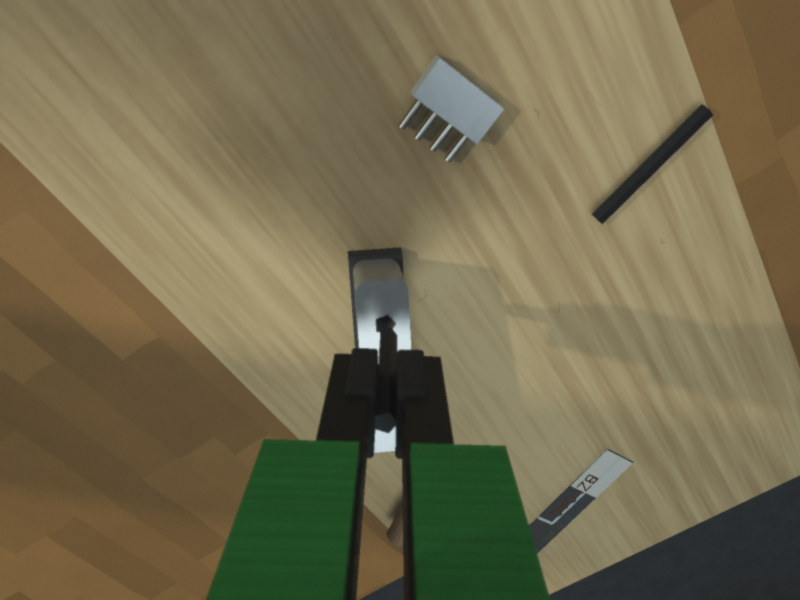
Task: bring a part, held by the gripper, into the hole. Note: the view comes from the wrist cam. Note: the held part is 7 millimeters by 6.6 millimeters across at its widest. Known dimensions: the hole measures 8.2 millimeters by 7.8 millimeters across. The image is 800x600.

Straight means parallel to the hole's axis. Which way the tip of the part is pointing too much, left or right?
It points too much to the right.
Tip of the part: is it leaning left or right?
Right.
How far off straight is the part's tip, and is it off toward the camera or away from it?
2°, toward the camera
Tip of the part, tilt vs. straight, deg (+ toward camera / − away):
2°
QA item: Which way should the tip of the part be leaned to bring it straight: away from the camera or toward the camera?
The tip should be leaned 2° away from the camera.
